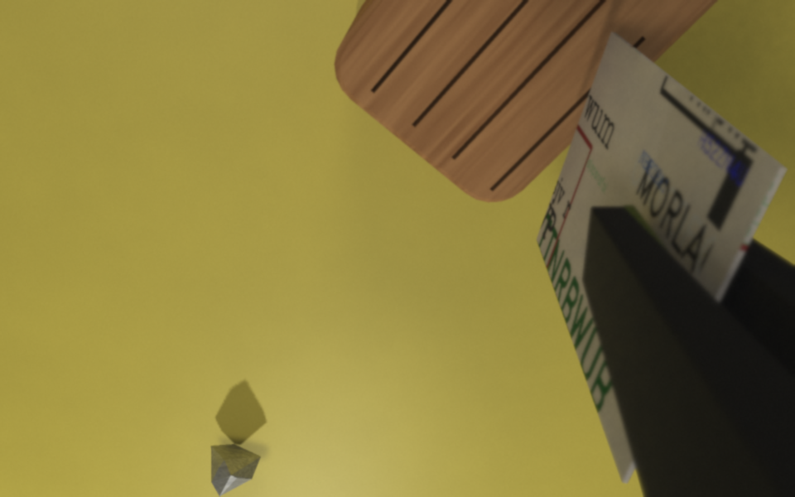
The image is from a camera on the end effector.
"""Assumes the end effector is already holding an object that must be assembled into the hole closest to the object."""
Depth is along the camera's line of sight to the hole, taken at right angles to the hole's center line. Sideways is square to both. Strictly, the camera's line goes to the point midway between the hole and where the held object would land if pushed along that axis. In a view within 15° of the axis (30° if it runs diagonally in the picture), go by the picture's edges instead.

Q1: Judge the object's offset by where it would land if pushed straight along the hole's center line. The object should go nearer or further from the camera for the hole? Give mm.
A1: Nearer, 1.4 mm.

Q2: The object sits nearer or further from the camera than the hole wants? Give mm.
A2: Further, 1.4 mm.

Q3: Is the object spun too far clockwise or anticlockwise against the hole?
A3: anticlockwise

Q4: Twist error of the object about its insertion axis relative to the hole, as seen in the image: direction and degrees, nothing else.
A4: counterclockwise 26°

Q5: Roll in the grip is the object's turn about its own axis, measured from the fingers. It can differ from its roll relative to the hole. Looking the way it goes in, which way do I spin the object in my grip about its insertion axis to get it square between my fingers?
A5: Counterclockwise

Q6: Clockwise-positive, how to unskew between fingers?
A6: -13°

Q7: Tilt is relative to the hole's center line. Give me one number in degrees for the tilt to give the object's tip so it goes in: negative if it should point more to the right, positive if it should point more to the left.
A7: -3°
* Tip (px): [573, 142]
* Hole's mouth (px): [563, 118]
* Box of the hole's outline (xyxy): [492, 39, 642, 188]
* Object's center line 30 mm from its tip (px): [602, 190]
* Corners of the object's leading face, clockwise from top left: [609, 37], [612, 38], [541, 235], [537, 234]
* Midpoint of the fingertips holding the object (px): [639, 241]
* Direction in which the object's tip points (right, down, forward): [0.01, -0.46, 0.89]
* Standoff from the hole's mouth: 14.6 mm
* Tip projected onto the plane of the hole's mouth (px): [565, 122]
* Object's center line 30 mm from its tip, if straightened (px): [593, 193]
